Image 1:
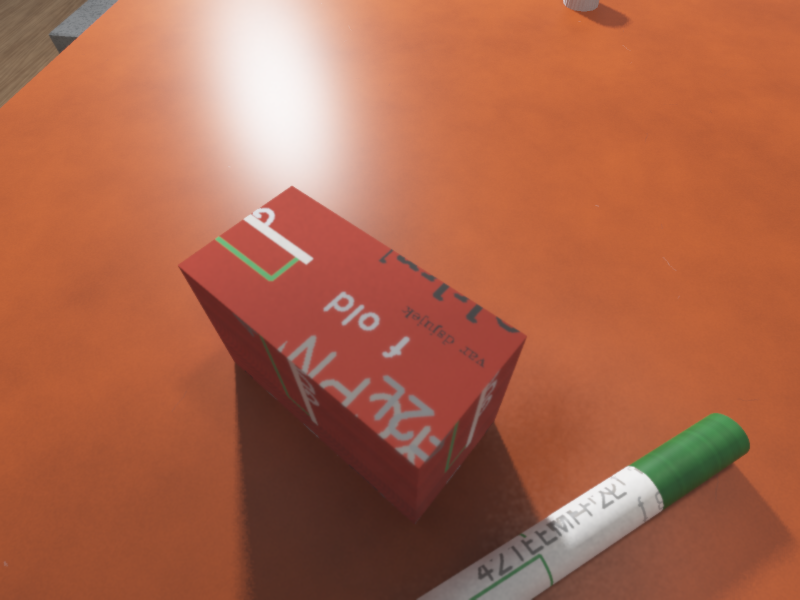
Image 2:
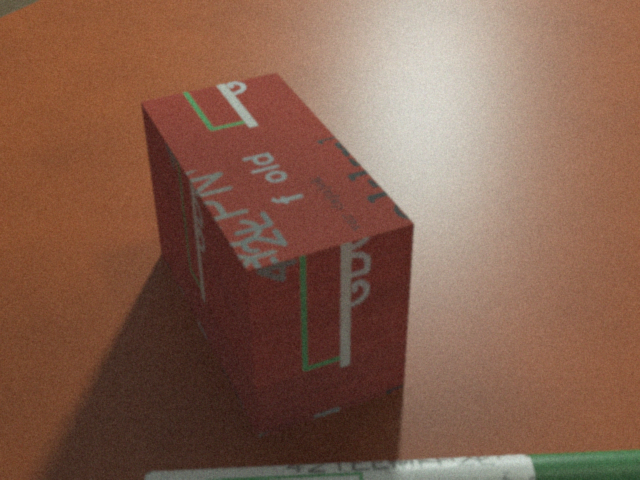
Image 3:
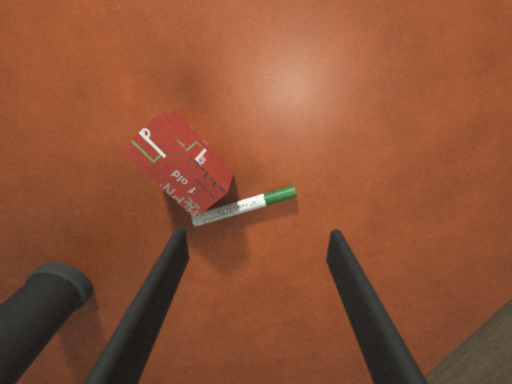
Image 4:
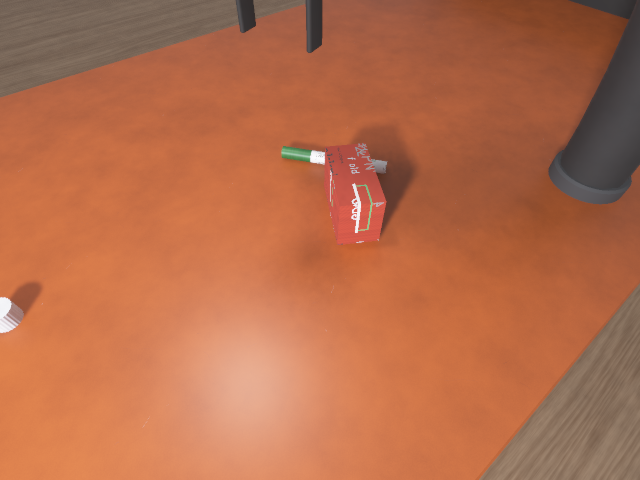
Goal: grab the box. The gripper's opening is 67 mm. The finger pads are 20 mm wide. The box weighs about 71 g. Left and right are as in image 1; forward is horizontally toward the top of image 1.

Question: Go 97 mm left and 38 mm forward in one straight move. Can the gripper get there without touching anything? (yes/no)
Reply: yes
